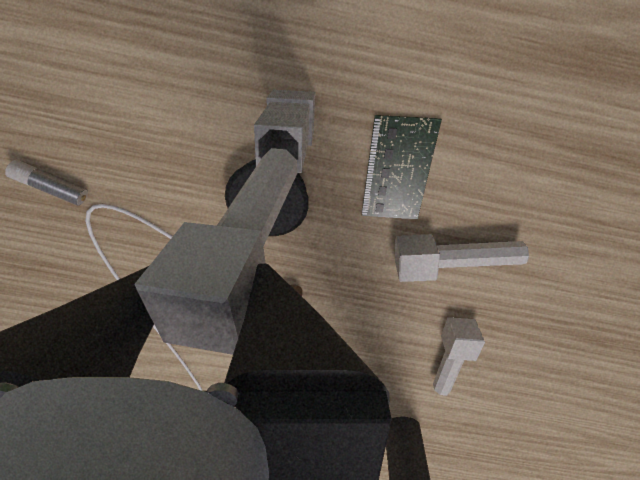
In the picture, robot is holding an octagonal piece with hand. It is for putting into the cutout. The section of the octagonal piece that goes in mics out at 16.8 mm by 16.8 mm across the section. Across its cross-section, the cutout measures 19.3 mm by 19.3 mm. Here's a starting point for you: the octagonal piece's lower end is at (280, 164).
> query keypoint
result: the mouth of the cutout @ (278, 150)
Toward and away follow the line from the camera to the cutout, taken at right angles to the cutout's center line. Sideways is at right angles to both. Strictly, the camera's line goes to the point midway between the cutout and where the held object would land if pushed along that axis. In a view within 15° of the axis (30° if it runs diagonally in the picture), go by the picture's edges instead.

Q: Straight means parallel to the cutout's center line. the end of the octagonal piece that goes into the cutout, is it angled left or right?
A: right
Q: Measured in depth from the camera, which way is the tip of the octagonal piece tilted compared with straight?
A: Toward the camera
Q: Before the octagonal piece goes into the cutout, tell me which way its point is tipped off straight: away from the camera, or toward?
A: Toward
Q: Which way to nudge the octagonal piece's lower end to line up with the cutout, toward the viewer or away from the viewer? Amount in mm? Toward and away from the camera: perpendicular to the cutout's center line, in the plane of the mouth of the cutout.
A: toward, 4.4 mm
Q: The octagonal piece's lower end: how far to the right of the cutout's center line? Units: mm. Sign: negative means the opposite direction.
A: 3.4
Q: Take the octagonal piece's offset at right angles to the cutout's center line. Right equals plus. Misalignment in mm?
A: 3.4 mm
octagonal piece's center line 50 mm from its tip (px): (245, 227)
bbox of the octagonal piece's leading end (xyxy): [265, 149, 295, 177]
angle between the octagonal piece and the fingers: 14 deg
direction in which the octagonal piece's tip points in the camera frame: [0.19, -0.62, 0.76]
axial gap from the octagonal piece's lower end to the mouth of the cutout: 4.3 mm
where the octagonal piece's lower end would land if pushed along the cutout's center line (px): (281, 160)
